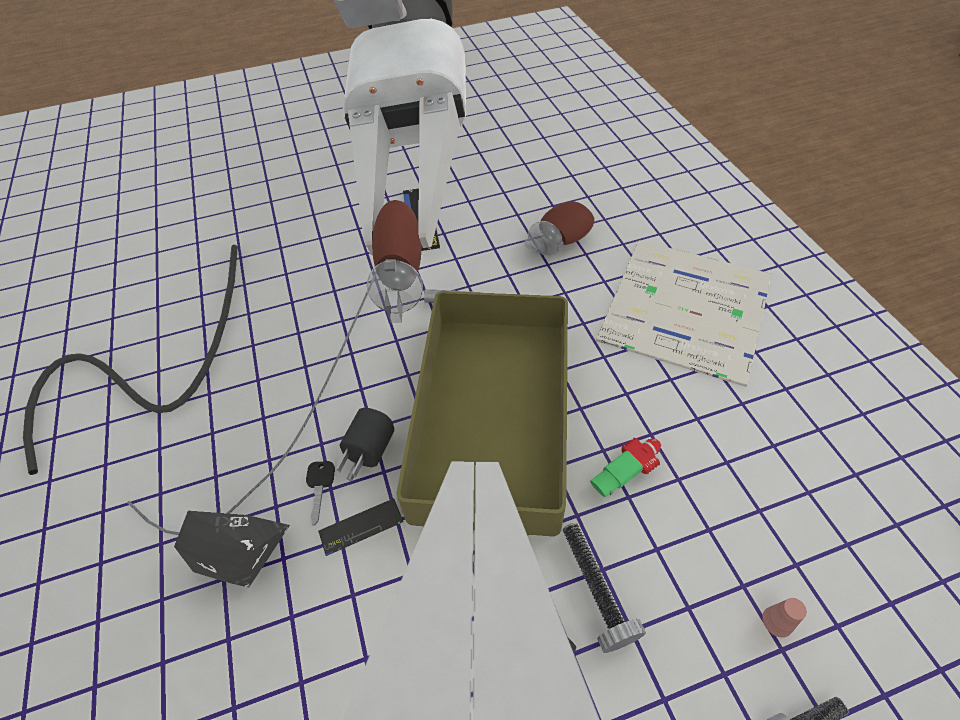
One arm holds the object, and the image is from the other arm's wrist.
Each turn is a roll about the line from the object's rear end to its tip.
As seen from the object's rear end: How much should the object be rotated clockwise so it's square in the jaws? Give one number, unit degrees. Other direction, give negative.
8
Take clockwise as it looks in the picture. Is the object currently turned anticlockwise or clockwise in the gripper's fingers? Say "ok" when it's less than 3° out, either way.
Clockwise
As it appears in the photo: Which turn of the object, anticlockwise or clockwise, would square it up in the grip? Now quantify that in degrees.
8° anticlockwise
